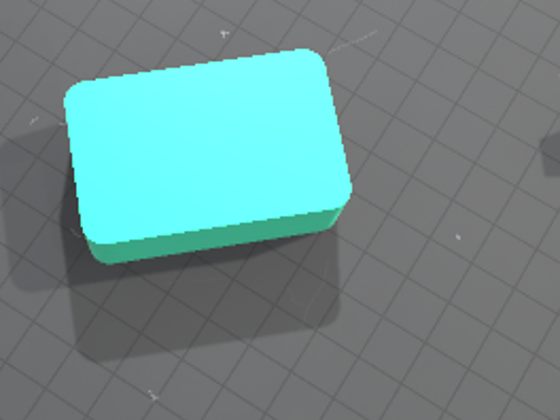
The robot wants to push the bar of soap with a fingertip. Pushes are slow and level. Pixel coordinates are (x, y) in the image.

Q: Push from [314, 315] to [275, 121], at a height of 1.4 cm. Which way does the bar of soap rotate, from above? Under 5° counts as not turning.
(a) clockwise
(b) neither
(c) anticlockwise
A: c
